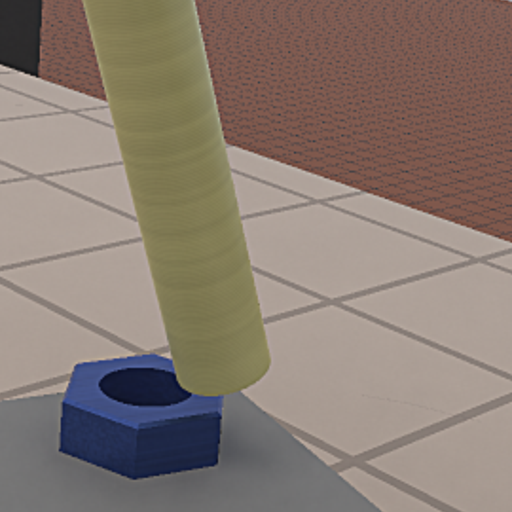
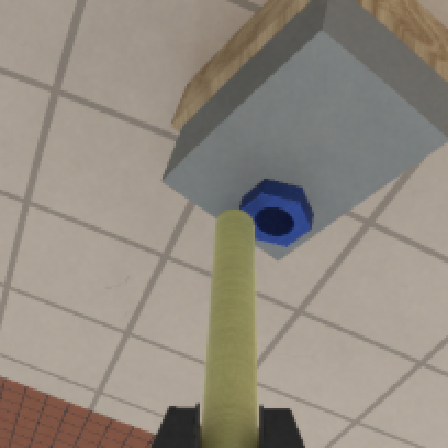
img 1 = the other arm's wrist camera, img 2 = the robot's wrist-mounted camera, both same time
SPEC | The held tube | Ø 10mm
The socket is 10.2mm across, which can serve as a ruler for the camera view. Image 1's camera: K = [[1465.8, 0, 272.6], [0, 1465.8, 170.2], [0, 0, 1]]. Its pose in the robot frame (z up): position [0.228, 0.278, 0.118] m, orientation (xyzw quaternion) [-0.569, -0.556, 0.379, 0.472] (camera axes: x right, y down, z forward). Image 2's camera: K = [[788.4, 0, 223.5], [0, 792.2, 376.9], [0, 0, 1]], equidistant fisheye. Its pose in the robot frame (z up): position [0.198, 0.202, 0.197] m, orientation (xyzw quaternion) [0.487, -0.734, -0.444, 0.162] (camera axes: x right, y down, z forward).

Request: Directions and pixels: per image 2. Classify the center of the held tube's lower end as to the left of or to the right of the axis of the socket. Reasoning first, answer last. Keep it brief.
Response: Tip at [234, 226], socket at [274, 221]
Gap along the axis ≈ 5.2 mm
Pushed straight in, it lands at [238, 212]
Its miss has a component of 37.1 px to the left
Scale that way ≈ 3.91 px/mm
Offset = 37.1 / 3.91 = 9.5 mm
Final answer: Left
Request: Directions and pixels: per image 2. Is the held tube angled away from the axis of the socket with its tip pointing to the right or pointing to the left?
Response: Left
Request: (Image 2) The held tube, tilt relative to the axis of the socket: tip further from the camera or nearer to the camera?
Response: Further
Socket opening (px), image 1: [146, 386]
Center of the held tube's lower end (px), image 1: [223, 367]
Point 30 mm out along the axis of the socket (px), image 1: [167, 117]
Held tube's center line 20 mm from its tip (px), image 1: [185, 199]
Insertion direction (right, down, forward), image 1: [-0.09, 0.96, 0.27]
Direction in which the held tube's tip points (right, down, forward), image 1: [0.17, 0.88, 0.45]
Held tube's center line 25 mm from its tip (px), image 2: [233, 279]
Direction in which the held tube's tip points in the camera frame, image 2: [0.02, -0.63, 0.78]
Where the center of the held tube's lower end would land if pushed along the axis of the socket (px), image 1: [219, 412]
